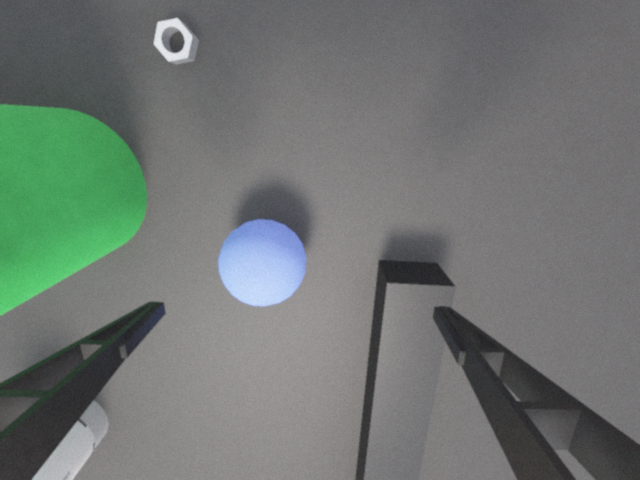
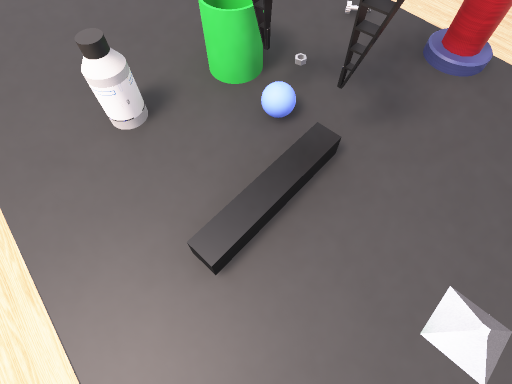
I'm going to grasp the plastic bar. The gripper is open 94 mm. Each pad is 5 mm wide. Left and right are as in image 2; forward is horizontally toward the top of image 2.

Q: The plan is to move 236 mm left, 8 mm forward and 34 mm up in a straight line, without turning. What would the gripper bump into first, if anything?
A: Nothing
